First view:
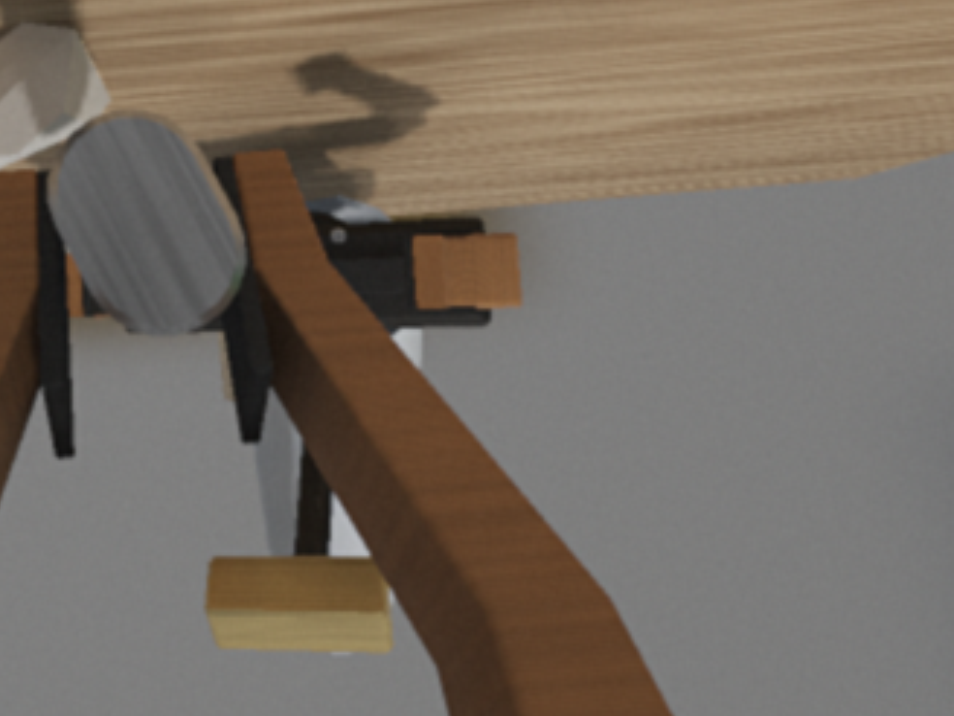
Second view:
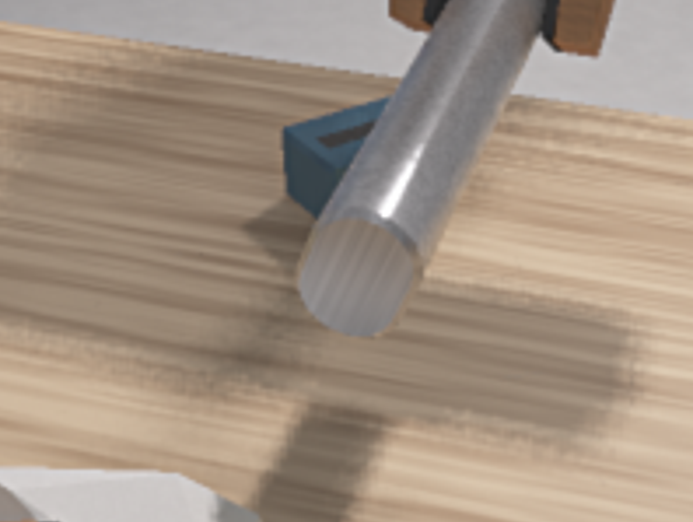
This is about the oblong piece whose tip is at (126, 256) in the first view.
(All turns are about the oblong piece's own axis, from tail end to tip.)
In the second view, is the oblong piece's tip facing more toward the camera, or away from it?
Toward

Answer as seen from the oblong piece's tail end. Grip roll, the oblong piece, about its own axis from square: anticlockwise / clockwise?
Anticlockwise

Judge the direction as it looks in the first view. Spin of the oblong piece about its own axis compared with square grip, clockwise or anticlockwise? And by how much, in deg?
Anticlockwise, 23 deg

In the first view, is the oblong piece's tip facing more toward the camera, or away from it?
Away
